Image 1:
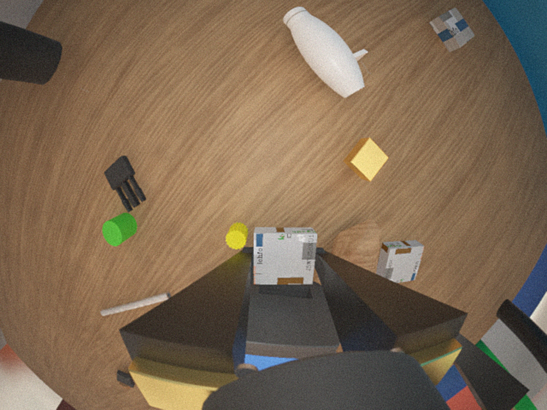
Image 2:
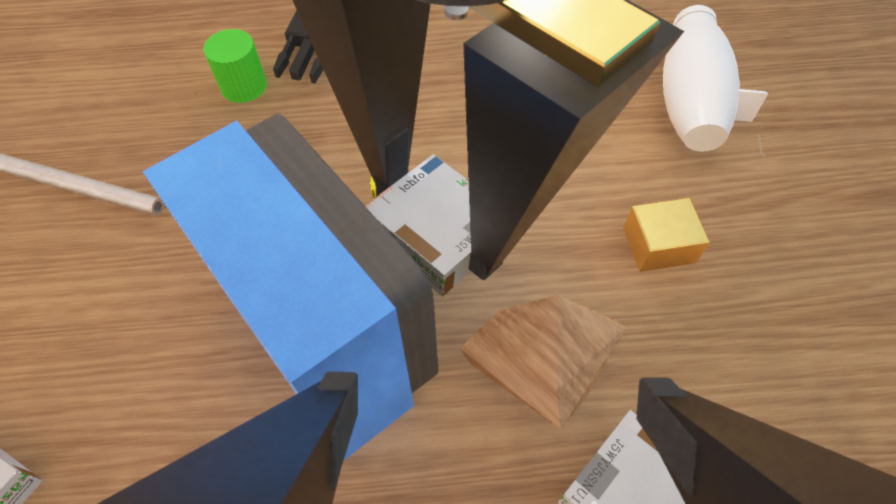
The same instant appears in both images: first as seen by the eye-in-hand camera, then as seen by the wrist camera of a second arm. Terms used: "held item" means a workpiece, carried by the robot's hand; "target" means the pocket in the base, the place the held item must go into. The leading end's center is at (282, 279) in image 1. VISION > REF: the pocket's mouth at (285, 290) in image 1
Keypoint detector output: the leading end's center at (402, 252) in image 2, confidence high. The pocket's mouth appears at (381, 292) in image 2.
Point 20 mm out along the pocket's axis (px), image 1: (291, 268)
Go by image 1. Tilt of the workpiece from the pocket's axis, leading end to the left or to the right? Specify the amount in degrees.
9° right
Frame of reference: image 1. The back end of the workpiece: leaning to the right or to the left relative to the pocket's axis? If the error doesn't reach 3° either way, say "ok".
Left
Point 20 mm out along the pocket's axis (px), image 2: (426, 261)
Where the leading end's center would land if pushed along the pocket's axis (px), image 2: (370, 273)
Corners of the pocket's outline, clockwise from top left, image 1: (259, 281), (309, 286), (312, 298), (258, 293)
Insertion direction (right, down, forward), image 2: [-0.78, 0.54, -0.31]
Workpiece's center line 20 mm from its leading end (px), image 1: (283, 253)
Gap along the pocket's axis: 14 mm
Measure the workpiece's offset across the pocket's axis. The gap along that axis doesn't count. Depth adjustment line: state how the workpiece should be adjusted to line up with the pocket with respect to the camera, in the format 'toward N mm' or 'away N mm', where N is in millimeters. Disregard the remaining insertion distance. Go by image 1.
away 7 mm
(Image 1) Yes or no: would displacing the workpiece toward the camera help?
No
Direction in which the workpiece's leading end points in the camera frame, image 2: [-0.68, 0.59, -0.43]
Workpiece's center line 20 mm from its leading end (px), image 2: (441, 220)
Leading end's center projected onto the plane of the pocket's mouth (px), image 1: (278, 294)
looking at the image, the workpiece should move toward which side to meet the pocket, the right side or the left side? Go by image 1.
the right side
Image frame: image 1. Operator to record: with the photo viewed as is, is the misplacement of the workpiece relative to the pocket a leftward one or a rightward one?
Leftward
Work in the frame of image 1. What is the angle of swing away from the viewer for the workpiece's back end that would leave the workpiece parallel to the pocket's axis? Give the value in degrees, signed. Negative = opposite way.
-3
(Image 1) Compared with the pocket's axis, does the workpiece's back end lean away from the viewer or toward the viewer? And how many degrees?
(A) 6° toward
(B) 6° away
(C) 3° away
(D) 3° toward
C
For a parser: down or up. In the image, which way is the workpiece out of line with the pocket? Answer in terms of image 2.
up
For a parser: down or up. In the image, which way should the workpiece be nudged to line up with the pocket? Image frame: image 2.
down
